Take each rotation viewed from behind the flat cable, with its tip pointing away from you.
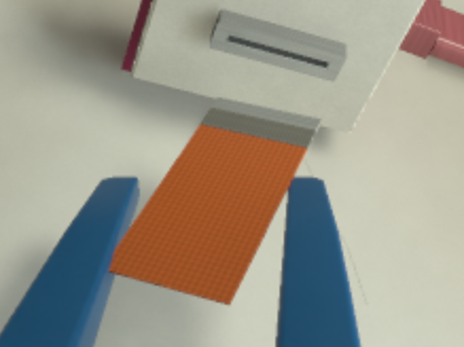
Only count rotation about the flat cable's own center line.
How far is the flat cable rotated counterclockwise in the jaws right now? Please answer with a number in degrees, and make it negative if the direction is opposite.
-1
